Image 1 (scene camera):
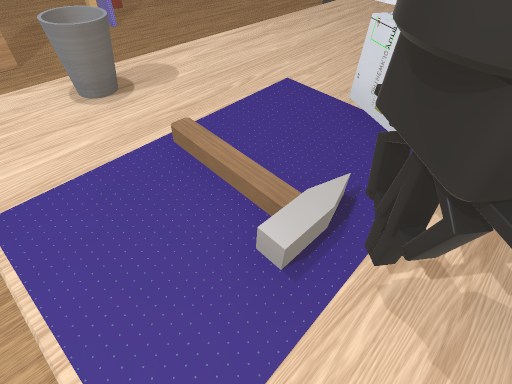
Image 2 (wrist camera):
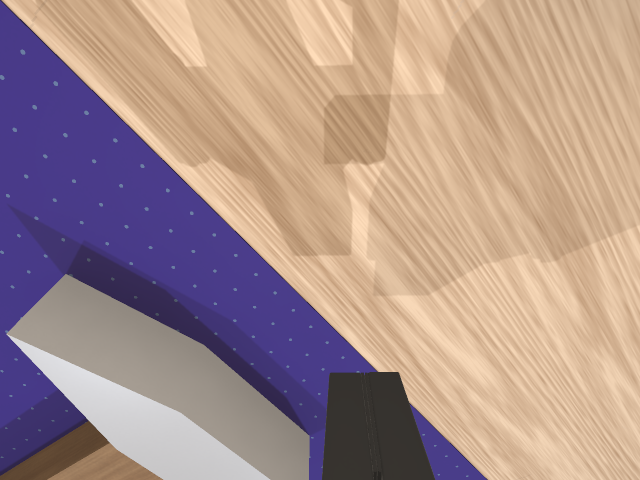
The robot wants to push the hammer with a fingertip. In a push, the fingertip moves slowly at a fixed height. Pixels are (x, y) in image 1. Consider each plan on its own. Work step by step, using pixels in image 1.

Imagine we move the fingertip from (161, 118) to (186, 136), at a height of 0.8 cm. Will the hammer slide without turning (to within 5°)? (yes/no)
Center of mass: (296, 213)
Looking along the push, its line passes 0.1 cm left of the center of mass.
That leaves almost no lever to turn it.
Answer: yes

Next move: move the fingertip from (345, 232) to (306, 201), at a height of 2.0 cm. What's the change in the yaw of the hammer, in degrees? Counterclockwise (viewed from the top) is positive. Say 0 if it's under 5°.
Center of mass: (296, 213)
Looking along the push, its line passes 0.9 cm right of the center of mass.
Pushing on the right turns it counterclockwise.
Answer: 25
